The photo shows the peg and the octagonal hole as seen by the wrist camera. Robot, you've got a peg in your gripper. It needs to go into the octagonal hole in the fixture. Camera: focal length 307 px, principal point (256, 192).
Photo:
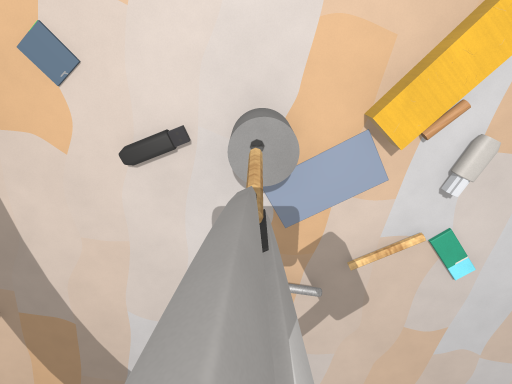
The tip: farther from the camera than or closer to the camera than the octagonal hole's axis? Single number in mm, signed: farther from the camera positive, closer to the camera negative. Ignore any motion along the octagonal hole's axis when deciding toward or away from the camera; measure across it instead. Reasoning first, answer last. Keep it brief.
Tip at (255, 153), octagonal hole at (257, 146)
Gap along the axis ≈ 13.3 mm
Pushed straight in, it lands at (255, 147)
Its miss has a component of 0.9 px farther from the camera
Scale that way ≈ 1.54 px/mm
Offset = 0.9 / 1.54 = 0.6 mm
So: 0.6

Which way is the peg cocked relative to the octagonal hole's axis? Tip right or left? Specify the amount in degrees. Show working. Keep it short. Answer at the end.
Tip at (255, 153)
30 mm back along its center line: (254, 176)
If it were straight, that would be at (256, 170)
The difference has a component of 1.6 px left
At about 1.97 px/mm, that's 1.6 / 1.97 = 0.8 mm
Its rear end leans asin(0.8 / 30) = 2° that way, so its tip points right
So: 2 degrees right

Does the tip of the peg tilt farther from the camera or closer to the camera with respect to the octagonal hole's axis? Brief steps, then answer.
Tip at (255, 153)
30 mm back along its center line: (254, 176)
If it were straight, that would be at (256, 170)
The difference has a component of 5.8 px farther from the camera
At about 1.85 px/mm, that's 5.8 / 1.85 = 3.1 mm
Its rear end leans asin(3.1 / 30) = 6° that way, so its tip points closer to the camera
So: Closer
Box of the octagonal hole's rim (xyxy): [250, 139, 264, 153]
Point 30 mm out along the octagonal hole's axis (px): (257, 161)
